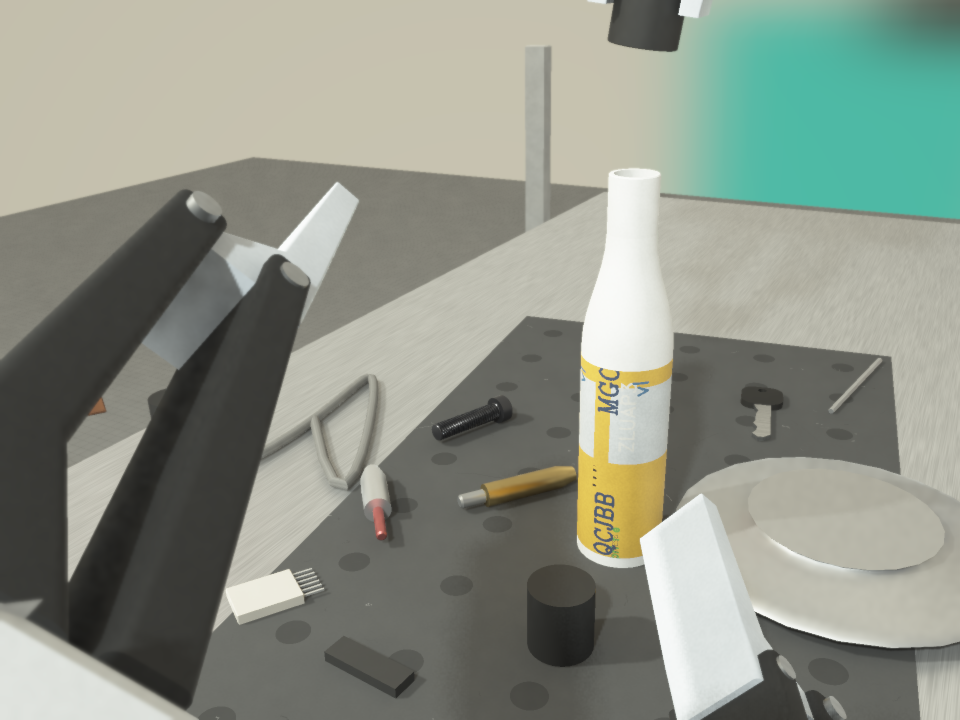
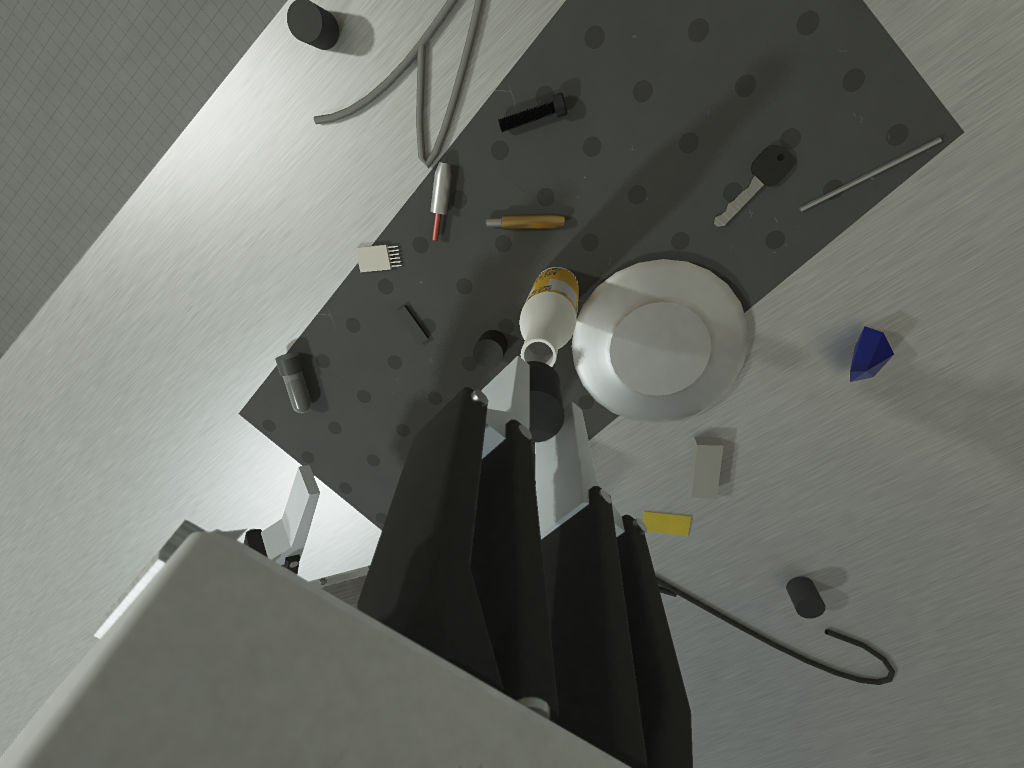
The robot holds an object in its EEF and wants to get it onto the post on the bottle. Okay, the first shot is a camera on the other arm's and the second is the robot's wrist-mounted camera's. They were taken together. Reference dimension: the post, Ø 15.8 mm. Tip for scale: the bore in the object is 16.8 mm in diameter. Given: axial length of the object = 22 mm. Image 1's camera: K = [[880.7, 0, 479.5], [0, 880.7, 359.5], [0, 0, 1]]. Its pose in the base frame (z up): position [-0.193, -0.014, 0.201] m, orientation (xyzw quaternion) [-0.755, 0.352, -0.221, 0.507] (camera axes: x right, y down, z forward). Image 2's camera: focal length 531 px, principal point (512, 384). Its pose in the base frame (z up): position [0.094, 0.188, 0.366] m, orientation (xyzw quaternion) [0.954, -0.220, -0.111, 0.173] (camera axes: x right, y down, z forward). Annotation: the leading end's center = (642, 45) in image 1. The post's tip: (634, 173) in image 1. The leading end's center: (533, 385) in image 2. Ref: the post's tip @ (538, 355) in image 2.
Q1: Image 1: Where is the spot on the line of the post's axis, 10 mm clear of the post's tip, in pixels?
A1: (636, 140)

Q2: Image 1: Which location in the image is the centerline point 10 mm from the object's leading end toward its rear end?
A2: (649, 9)

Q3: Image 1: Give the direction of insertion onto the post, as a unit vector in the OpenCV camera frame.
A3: [0.02, 0.92, 0.39]

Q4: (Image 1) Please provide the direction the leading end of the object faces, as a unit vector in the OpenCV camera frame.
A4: [-0.12, 0.89, 0.44]

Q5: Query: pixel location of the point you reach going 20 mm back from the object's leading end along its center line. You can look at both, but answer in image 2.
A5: (533, 414)

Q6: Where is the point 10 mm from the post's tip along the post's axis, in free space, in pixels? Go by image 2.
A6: (536, 363)

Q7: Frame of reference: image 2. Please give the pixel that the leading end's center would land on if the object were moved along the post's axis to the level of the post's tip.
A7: (541, 353)

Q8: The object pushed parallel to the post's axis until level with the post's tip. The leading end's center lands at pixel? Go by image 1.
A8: (636, 172)

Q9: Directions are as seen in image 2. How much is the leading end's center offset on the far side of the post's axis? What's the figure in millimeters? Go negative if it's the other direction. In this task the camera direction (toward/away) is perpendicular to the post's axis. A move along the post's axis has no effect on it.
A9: -1

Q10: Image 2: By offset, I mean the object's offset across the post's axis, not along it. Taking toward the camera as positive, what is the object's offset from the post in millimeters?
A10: 1 mm

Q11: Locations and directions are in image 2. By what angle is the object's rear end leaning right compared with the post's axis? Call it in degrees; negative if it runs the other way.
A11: 7

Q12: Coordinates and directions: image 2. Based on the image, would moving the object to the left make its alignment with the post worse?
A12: No

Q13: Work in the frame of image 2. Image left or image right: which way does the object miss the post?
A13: Image right

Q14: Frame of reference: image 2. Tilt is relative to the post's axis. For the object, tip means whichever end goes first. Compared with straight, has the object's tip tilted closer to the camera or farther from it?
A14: Closer to the camera.
